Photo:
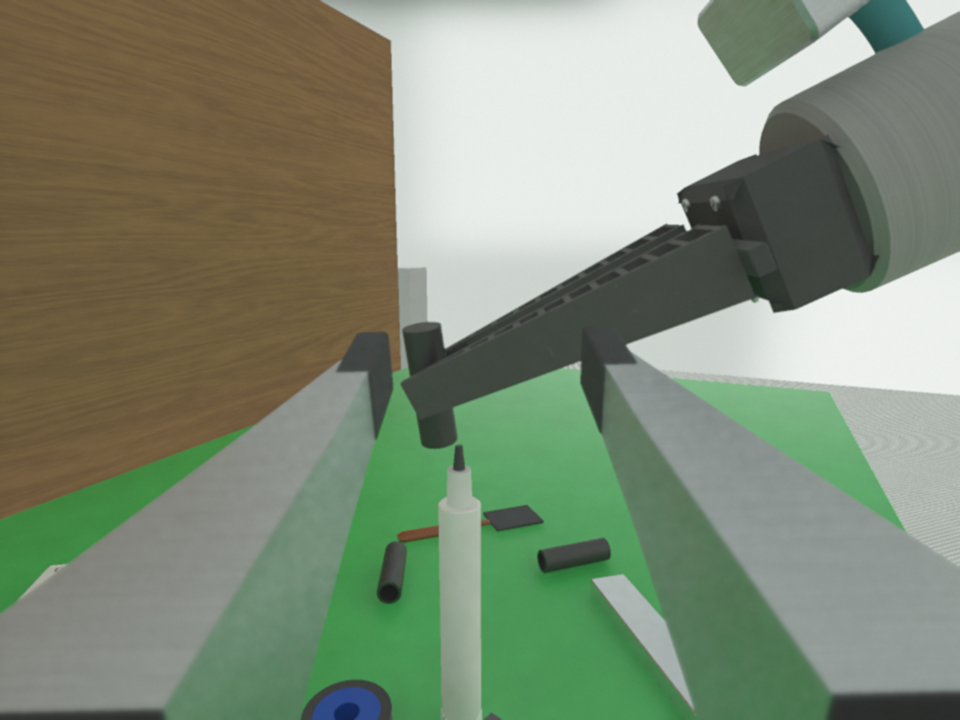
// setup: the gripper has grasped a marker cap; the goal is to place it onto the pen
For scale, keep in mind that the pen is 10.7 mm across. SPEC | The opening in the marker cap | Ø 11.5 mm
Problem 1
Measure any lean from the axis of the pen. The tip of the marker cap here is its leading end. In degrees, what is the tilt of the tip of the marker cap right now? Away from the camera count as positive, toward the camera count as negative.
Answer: +6.0°

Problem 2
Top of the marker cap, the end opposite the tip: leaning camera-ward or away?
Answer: Camera-ward

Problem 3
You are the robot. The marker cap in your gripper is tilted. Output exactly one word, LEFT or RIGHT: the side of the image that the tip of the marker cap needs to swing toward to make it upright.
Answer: LEFT

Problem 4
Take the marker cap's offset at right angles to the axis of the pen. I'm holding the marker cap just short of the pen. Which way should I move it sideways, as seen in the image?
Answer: Right.

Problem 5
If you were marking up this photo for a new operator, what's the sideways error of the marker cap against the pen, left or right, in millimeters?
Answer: Left, 7.9 mm
